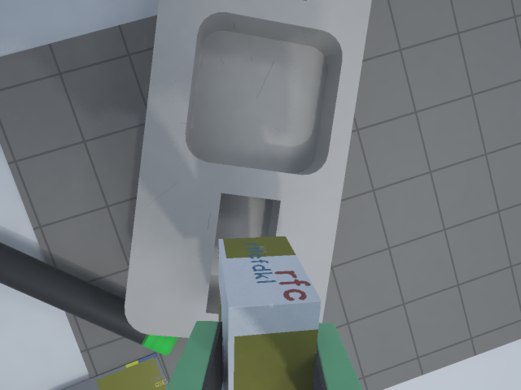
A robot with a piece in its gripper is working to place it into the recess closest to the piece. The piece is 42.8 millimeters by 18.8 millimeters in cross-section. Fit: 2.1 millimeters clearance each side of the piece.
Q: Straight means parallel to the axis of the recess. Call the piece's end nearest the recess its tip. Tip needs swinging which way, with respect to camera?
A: Away from the camera.
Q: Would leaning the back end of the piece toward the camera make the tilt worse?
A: No
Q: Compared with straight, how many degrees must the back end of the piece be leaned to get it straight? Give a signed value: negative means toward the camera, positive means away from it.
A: -14°
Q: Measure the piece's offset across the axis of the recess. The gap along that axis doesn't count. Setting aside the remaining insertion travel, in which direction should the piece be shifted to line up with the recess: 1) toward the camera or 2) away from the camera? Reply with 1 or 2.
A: 1
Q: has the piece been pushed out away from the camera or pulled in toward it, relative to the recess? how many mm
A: pushed out away from the camera, 5.1 mm
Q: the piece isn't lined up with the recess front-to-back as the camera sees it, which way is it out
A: back, away from the camera
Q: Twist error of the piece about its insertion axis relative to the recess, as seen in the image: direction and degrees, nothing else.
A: counterclockwise 8°
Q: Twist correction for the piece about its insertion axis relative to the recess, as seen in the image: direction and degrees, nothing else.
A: clockwise 8°
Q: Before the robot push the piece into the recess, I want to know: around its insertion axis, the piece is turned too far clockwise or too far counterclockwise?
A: Too far counterclockwise
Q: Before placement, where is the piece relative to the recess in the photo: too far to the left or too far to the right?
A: It's too far to the left.
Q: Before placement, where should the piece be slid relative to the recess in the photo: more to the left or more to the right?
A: It should be slid more to the right.
